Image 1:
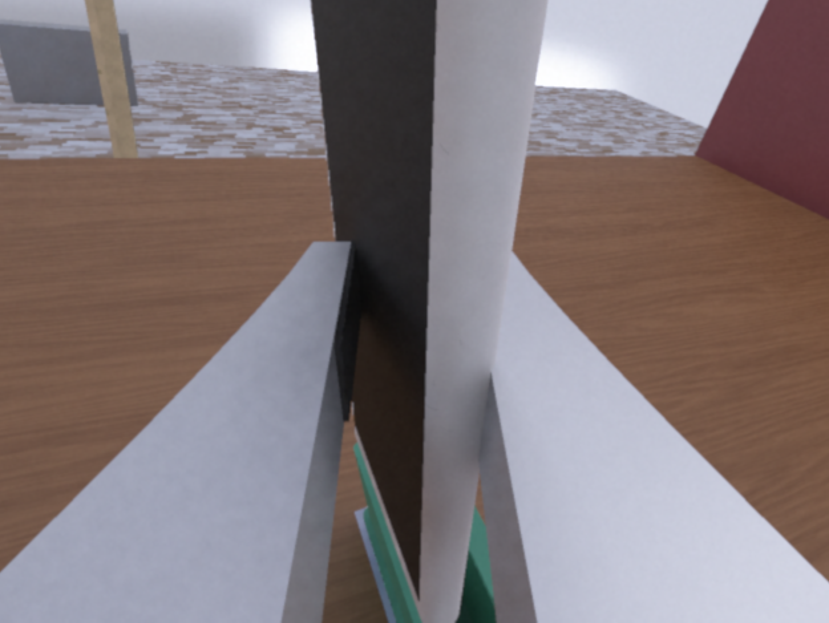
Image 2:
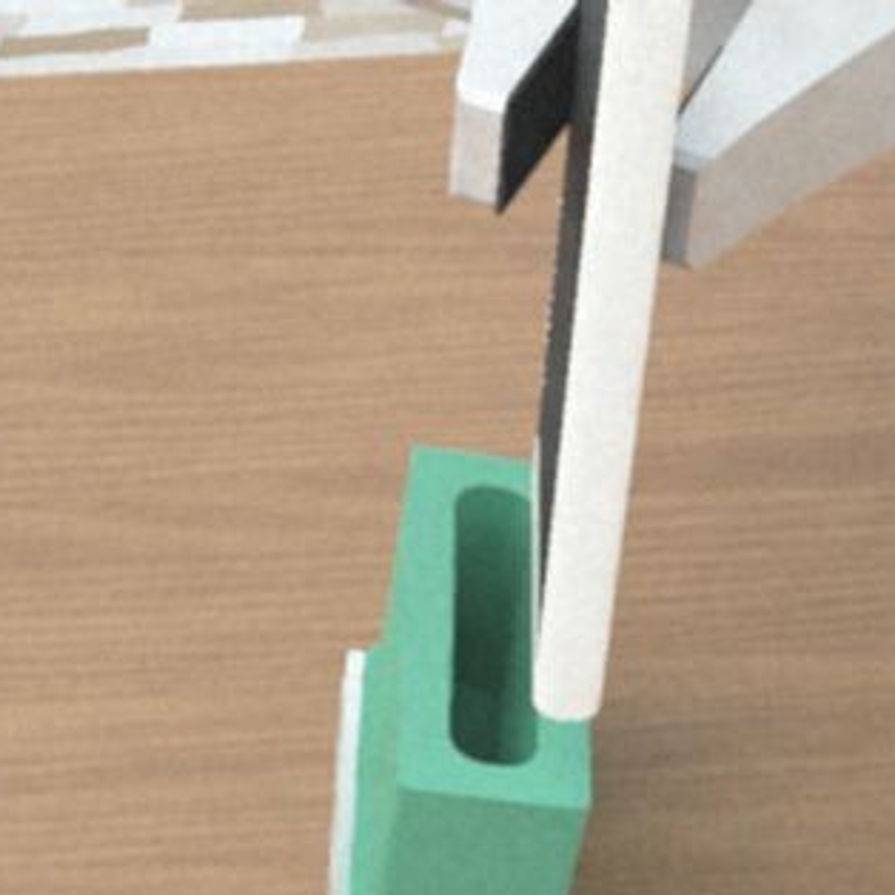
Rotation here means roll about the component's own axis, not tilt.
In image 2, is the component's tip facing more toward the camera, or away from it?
away

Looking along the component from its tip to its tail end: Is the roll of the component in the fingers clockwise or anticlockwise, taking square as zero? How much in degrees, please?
21° clockwise

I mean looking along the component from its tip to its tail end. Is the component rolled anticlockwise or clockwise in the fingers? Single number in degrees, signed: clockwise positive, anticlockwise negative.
21

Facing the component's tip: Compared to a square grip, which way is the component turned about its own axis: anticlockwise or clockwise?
clockwise
